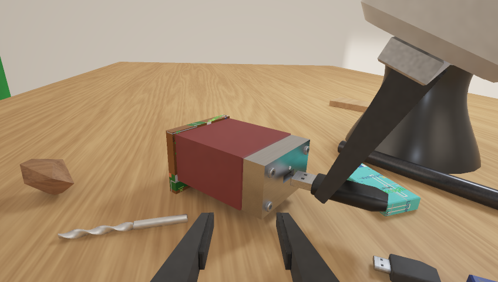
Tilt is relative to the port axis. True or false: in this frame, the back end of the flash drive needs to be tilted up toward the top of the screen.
False
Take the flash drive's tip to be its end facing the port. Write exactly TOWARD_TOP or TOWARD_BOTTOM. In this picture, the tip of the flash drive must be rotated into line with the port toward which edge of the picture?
TOWARD_TOP
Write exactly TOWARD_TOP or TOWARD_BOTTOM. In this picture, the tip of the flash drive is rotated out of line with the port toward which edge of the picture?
TOWARD_BOTTOM
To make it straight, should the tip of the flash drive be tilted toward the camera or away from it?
The tip should be tilted 8° away from the camera.
